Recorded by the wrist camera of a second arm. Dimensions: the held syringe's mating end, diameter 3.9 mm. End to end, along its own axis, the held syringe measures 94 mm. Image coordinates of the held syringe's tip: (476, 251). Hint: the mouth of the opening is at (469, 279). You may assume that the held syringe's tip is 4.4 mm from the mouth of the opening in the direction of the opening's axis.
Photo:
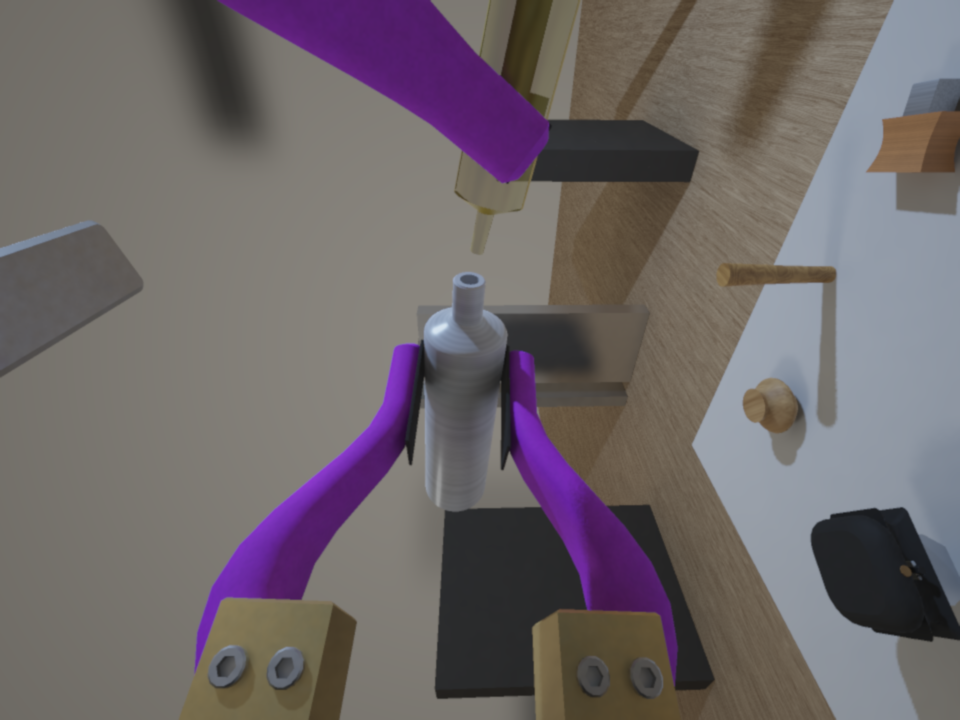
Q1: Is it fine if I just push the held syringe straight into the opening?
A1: No. Swing the held syringe's rear end 8.2° left and 6.1° to the near side, pivoting on its leading end. Move the held syringe 0.0012 m left and 0.0054 m to the near side. Then slide it straight in.
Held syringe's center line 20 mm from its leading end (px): (497, 163)
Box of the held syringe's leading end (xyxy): [470, 249, 483, 254]
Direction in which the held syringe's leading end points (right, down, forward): [-0.23, 0.82, 0.53]
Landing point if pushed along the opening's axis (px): (475, 268)
